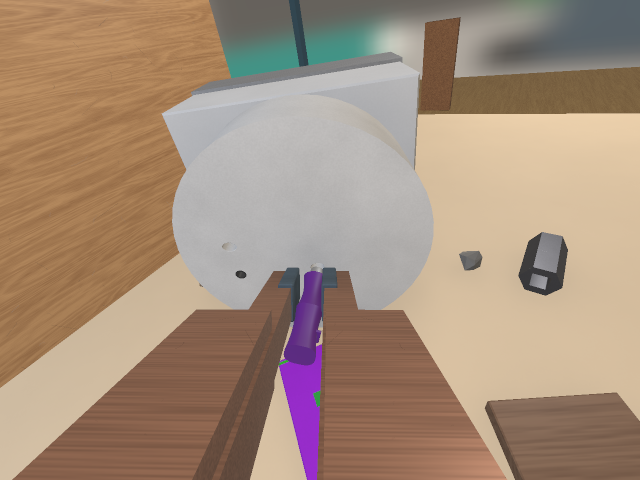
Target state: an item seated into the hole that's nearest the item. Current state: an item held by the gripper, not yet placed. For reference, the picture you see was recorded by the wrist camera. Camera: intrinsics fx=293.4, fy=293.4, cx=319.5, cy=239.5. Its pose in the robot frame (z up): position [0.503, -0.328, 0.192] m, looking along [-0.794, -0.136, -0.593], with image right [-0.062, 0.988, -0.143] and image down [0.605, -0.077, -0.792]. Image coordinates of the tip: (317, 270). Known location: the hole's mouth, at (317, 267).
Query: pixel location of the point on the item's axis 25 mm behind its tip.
(310, 304)
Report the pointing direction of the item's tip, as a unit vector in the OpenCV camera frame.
[0.12, -0.53, 0.84]
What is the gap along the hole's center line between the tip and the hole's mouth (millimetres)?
3
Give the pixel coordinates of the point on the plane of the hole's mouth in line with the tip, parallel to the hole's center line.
(317, 267)
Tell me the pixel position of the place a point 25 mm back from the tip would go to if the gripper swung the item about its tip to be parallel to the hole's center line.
(316, 307)
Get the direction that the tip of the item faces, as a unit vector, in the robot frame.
[-0.99, 0.05, -0.09]
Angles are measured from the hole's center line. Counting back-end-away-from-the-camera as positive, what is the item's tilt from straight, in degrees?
-4.3 degrees
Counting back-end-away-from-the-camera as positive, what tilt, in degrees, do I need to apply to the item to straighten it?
4.3 degrees
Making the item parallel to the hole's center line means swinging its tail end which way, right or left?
Right
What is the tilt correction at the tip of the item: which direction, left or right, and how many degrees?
Left, 6.3°
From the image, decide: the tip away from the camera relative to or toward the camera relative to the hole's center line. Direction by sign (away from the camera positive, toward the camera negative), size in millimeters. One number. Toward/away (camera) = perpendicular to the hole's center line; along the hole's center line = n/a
0
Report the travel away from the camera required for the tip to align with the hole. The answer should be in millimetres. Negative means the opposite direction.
0
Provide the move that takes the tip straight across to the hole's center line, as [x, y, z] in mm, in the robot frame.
[0.0, 0.1, 0.0]
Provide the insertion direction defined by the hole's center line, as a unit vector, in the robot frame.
[-1.00, -0.05, 0.00]
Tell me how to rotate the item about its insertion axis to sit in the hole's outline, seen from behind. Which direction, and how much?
Counterclockwise, 18.2 degrees
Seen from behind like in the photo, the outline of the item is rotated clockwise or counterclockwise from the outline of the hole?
clockwise
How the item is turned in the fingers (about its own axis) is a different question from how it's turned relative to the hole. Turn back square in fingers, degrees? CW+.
-11.4°
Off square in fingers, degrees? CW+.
+11.4°
